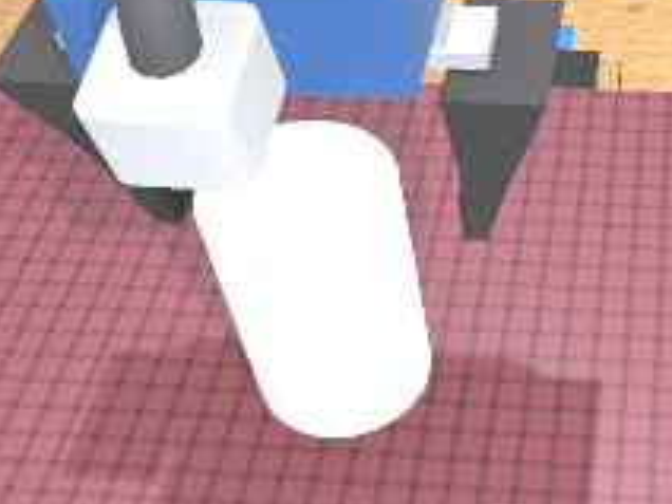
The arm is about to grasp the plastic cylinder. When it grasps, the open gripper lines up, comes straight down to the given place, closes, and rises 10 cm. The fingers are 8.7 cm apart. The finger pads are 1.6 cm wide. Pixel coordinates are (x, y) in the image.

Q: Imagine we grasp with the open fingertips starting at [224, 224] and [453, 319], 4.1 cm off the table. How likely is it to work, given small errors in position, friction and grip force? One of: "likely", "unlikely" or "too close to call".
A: likely
